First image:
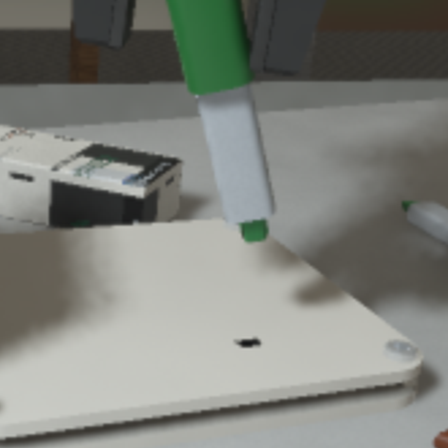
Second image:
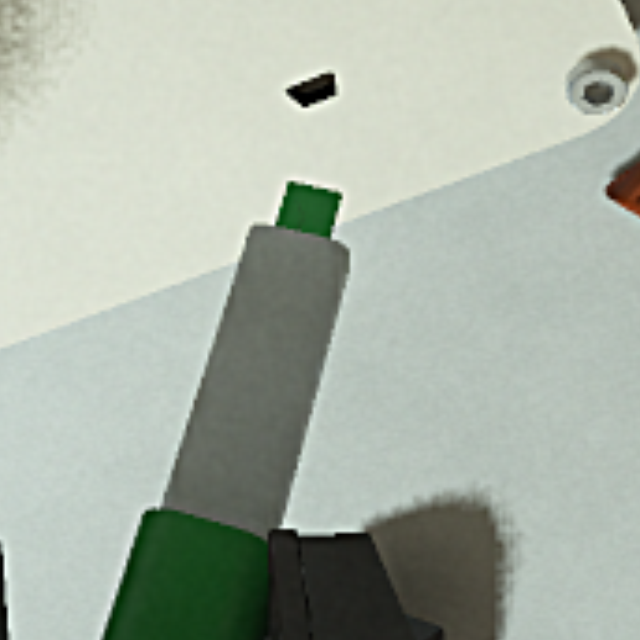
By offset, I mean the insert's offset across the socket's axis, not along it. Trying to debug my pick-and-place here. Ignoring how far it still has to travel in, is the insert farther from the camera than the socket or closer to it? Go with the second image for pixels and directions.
Closer
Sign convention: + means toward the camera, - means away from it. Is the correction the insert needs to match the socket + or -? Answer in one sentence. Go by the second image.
The correction is -.
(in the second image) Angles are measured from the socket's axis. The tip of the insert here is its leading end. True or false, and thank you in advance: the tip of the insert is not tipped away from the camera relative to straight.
True
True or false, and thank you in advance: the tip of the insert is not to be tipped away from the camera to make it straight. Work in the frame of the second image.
False
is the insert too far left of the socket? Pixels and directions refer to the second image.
yes
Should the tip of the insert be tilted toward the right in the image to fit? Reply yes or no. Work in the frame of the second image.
no
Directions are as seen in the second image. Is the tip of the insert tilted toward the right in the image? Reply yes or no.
yes
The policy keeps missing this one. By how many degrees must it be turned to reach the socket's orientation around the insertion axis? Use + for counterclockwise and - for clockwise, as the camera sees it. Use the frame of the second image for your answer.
25°
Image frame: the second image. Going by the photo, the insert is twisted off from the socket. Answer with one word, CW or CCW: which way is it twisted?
CW
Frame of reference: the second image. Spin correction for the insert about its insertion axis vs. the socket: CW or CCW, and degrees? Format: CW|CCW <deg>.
CCW 25
